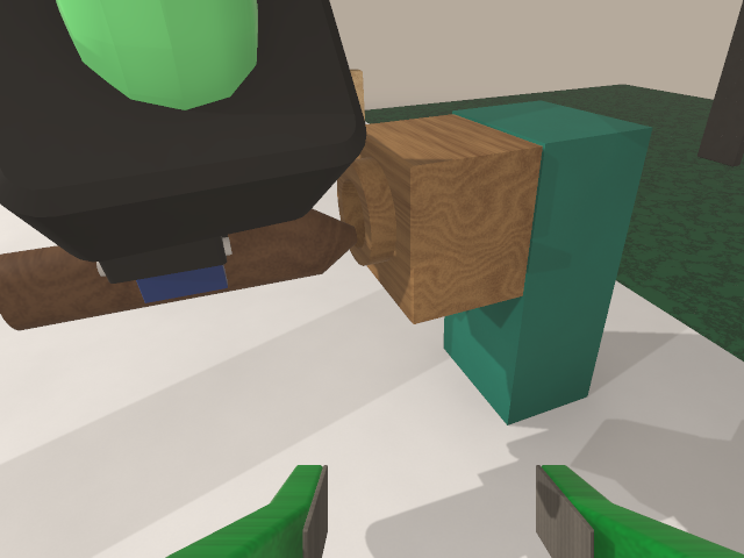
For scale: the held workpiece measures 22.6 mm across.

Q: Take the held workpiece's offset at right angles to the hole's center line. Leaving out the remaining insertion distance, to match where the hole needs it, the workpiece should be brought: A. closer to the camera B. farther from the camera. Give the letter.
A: B

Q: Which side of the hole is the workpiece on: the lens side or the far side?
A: the lens side

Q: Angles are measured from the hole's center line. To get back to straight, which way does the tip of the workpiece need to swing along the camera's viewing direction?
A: Away from the camera

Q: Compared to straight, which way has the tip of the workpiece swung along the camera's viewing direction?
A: Toward the camera

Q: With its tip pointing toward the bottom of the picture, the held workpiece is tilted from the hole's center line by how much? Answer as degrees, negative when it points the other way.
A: +1

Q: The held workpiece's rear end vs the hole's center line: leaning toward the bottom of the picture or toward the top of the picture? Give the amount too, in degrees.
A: 1 degree up

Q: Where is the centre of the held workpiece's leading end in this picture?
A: (354, 234)

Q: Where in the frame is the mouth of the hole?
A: (352, 214)

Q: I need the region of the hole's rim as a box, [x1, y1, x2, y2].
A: [342, 179, 364, 249]

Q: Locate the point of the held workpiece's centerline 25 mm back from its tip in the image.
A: (282, 246)

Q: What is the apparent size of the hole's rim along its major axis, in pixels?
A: 71

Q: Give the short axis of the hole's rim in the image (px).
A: 19

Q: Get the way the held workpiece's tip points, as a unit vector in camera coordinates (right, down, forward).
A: [0.95, -0.19, 0.26]

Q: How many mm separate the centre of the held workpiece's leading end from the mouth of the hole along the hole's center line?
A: 2.5 mm

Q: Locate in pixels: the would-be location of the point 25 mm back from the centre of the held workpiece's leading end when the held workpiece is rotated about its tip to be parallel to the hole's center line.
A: (283, 248)

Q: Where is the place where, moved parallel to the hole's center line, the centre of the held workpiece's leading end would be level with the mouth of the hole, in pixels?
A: (361, 233)

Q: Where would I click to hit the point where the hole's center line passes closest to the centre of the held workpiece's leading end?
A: (346, 215)
